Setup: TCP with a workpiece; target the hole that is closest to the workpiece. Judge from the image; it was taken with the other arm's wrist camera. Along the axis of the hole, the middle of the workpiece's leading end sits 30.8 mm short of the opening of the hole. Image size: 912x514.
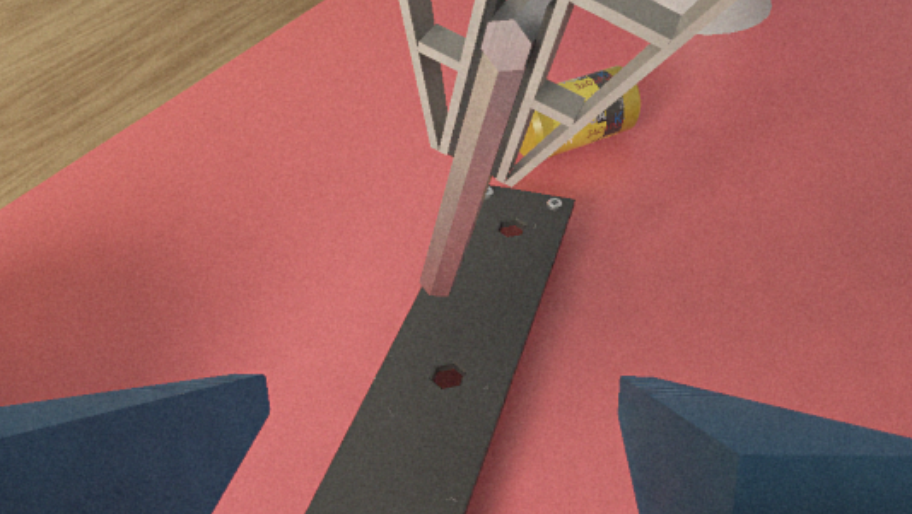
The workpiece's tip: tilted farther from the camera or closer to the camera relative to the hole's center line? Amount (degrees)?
6 degrees farther
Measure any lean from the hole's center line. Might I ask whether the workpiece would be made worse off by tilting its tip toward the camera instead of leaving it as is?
No
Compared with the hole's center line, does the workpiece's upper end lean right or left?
Right
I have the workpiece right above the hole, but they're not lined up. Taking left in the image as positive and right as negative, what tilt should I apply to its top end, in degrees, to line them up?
17°
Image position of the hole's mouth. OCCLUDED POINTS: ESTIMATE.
(447, 374)
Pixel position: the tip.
(436, 285)
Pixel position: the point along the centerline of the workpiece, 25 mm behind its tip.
(464, 196)
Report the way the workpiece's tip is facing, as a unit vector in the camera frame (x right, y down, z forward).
[-0.30, 0.53, 0.80]
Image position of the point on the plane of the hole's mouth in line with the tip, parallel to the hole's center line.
(447, 374)
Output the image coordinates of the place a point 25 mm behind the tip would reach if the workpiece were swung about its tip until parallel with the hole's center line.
(423, 186)
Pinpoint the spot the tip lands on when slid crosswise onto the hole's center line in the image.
(436, 285)
